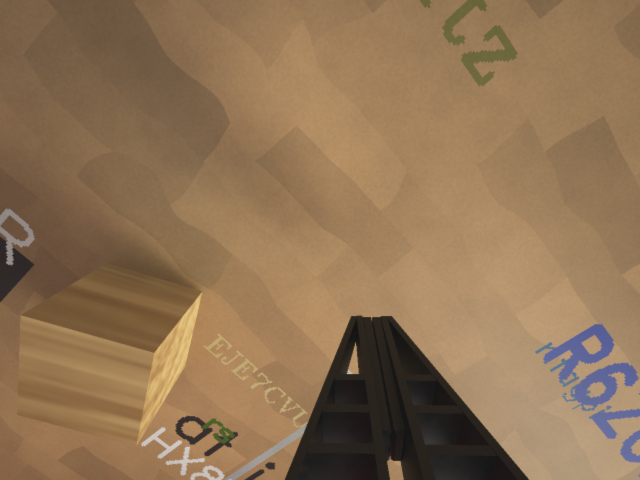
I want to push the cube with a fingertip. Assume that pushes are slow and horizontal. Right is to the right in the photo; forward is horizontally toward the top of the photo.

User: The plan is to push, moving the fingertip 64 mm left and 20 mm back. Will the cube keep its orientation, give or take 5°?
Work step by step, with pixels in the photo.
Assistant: The push goes from [370, 327] to [138, 383].
In the photo, it goes mostly left.
The center of mass is at [120, 346]. Projected to the push's height, it's at [112, 354].
The push's line passes below the center of mass.
Pushing left, below the center of mass, turns it clockwise.
Answer: No.

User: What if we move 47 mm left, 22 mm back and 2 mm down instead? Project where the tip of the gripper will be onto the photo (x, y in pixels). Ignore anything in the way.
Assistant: [204, 387]

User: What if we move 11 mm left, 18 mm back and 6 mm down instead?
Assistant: [328, 367]

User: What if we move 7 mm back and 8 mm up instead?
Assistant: [373, 371]

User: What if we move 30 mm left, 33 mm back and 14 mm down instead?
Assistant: [269, 387]
